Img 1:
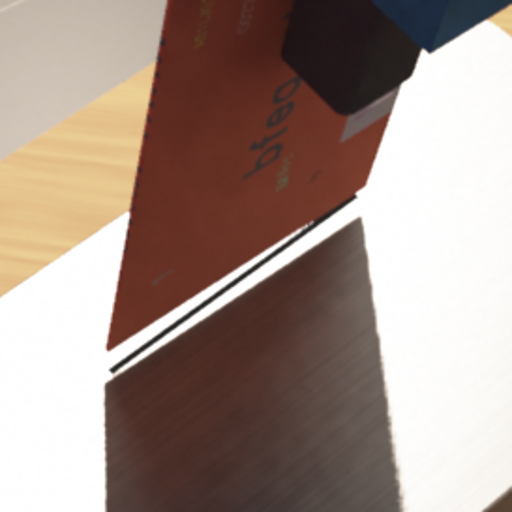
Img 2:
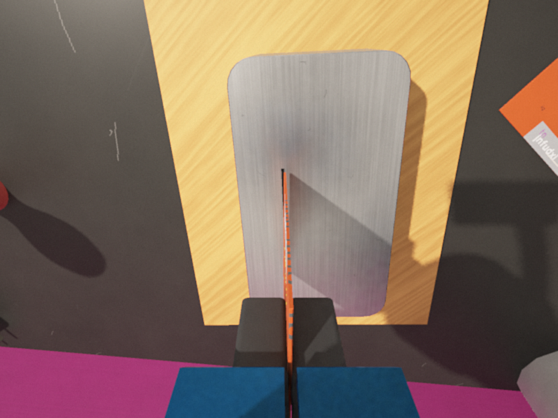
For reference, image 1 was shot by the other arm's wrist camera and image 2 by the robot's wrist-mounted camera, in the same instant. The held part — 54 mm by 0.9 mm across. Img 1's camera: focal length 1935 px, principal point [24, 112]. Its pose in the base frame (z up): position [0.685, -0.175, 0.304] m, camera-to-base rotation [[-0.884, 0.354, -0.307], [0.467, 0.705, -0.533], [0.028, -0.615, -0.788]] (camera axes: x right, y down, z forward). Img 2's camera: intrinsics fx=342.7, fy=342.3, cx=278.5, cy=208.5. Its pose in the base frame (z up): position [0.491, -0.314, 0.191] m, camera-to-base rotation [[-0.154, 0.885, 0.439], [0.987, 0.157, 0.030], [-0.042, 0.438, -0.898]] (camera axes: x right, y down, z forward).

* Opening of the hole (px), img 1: [237, 280]
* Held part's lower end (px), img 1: [239, 266]
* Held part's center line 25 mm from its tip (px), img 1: [264, 177]
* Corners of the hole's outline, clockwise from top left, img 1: [111, 366], [349, 195], [355, 200], [117, 371]
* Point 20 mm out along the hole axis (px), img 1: [252, 208]
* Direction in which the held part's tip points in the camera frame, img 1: [-0.05, 0.59, 0.81]
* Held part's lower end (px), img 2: [284, 226]
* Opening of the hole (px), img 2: [284, 221]
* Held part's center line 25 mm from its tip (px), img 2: [285, 255]
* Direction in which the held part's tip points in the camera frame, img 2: [0.00, -0.44, 0.90]
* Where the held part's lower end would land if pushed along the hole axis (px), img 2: [284, 222]
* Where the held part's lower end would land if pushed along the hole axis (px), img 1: [236, 280]

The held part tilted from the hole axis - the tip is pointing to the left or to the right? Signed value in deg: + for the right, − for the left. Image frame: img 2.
-2.4

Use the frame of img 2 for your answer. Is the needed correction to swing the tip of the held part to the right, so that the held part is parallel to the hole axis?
Yes

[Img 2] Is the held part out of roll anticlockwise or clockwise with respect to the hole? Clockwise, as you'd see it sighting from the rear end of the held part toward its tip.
Clockwise
